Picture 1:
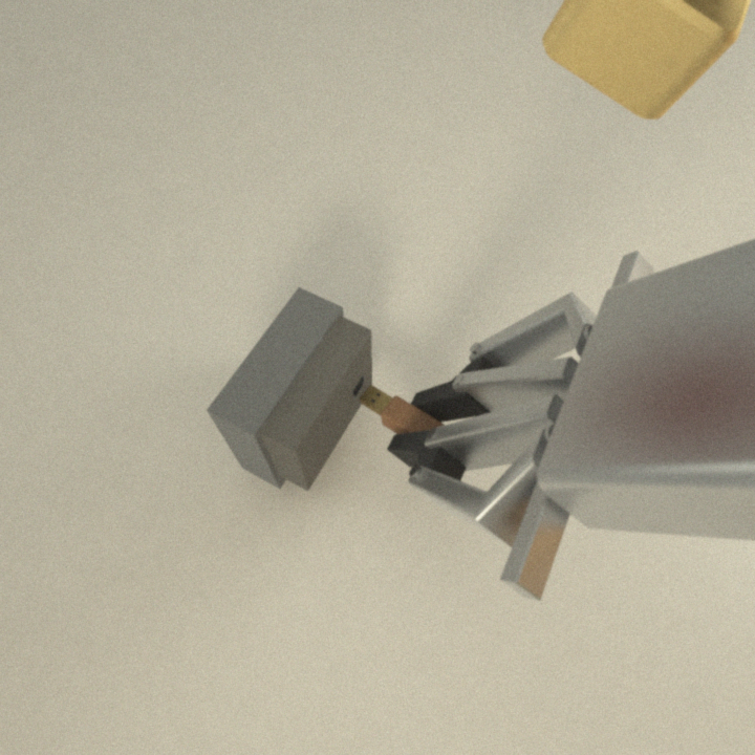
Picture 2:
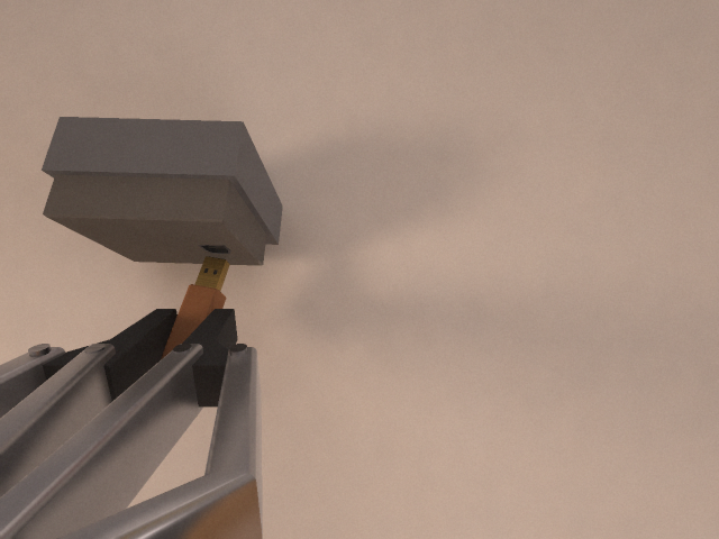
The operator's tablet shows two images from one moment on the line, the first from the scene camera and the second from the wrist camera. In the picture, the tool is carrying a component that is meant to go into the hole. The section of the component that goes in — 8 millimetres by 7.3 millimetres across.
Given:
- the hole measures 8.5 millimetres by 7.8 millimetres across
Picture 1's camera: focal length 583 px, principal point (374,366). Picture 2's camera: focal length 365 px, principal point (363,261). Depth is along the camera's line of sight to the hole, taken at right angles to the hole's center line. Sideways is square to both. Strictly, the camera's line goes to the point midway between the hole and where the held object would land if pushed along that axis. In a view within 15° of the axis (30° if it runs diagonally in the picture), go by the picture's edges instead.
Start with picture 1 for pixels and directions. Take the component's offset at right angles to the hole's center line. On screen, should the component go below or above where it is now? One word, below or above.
above
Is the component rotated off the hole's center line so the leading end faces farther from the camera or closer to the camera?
farther
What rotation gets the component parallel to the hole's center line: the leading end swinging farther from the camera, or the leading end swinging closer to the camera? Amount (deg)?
8 deg closer
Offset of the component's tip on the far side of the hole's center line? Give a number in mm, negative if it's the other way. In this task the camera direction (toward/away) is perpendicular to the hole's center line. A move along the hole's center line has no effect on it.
4
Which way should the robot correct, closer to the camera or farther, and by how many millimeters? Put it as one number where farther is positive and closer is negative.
-4 mm
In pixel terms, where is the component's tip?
(365,395)
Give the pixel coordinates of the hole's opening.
(358,387)
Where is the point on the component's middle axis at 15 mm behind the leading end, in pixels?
(394,413)
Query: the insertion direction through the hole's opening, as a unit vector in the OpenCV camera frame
[-0.88, -0.42, 0.23]
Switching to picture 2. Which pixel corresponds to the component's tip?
(219,261)
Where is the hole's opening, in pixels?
(216,249)
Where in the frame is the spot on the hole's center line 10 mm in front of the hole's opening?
(212,275)
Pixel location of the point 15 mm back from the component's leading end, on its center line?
(205,298)
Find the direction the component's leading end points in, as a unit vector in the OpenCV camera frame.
[0.18, -0.90, 0.39]
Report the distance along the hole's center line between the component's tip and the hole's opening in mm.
3 mm
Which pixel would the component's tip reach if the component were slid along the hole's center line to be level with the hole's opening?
(220,253)
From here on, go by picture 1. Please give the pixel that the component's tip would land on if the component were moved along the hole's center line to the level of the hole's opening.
(358,391)
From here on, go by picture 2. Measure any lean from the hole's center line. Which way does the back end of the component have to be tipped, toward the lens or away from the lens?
Away from the lens
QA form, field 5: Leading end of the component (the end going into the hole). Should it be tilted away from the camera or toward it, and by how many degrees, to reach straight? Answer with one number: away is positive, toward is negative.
-2°
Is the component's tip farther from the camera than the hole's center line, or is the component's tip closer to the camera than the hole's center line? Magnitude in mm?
4 mm farther
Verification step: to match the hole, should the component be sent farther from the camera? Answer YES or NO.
NO
